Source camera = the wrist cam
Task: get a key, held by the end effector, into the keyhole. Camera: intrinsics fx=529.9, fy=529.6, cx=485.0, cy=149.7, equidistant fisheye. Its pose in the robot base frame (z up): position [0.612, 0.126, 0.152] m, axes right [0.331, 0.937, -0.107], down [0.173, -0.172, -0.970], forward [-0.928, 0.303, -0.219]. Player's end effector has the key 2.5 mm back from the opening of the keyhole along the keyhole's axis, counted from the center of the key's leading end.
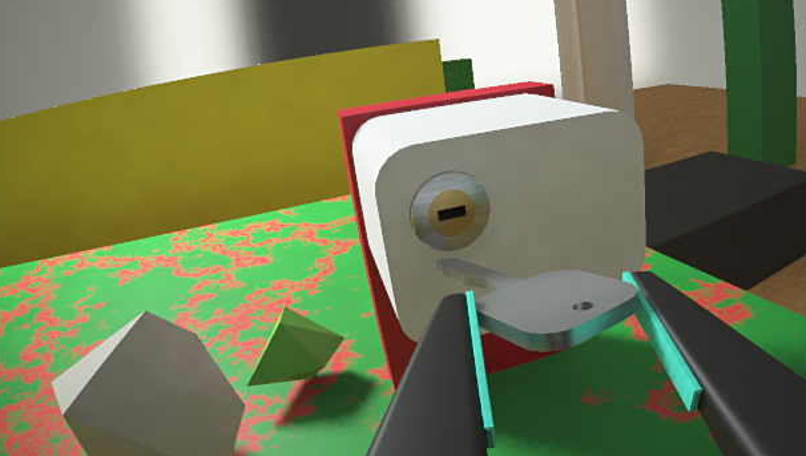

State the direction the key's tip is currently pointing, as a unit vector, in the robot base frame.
[-0.96, -0.26, -0.13]
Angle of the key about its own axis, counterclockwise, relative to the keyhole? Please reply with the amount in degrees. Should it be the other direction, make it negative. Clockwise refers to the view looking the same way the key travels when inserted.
-2
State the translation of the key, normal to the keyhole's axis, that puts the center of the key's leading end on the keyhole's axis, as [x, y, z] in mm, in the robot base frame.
[0.0, 5.8, 12.6]
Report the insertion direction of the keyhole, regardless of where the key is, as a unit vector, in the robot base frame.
[-1.00, 0.00, 0.00]
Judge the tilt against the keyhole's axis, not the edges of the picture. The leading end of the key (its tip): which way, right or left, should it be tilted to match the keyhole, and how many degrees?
Right, 14°
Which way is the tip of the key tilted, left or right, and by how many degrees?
Left, 14 degrees
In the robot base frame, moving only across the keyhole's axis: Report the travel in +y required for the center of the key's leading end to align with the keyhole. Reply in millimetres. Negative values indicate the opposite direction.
5.8
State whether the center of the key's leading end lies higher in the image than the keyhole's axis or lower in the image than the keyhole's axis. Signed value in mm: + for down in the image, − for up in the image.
13.2
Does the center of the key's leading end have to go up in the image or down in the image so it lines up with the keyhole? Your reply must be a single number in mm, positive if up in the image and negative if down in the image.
13.2
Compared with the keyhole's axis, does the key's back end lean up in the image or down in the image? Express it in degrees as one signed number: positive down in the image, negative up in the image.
-9
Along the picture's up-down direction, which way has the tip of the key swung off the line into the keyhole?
Downward
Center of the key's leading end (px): x=439, y=263
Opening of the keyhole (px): x=451, y=213
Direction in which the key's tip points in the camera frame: [-0.55, 0.00, 0.84]
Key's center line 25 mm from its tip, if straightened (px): x=468, y=304
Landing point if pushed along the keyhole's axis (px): x=437, y=260
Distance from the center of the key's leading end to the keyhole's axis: 13.9 mm
